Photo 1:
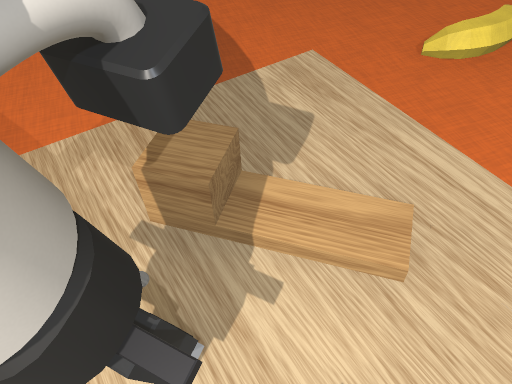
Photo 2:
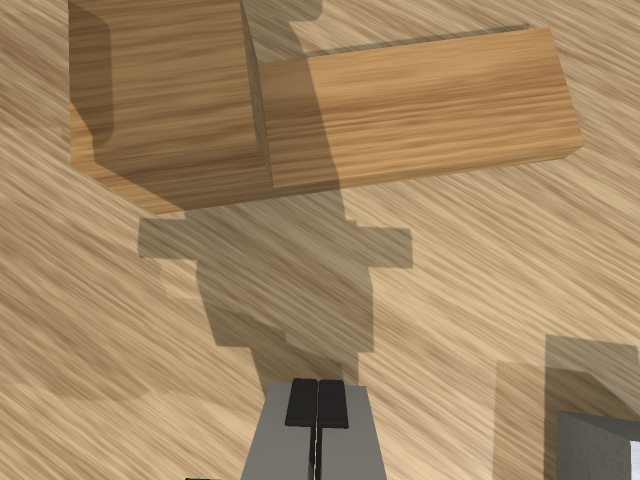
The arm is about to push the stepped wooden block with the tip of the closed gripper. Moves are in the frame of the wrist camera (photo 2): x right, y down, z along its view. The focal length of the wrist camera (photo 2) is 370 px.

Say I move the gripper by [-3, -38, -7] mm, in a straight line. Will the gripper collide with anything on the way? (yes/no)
no

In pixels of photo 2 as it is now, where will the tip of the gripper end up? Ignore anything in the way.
[308, 295]
